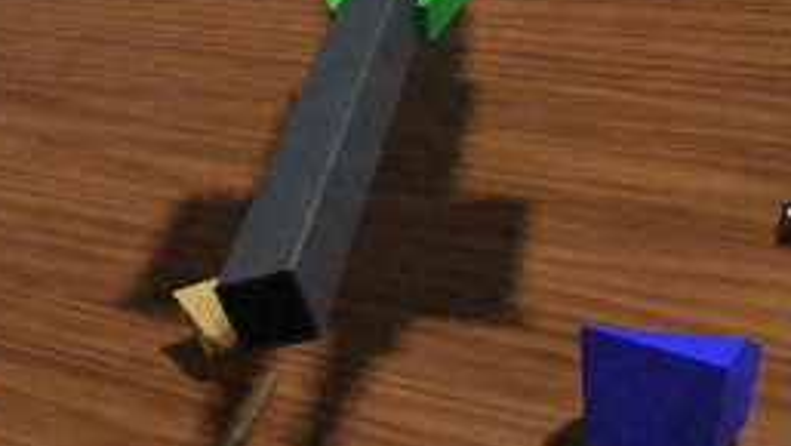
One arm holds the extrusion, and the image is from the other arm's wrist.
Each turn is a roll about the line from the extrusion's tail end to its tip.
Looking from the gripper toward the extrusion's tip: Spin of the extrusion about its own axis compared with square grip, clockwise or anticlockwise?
clockwise

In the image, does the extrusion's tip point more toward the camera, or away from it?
toward
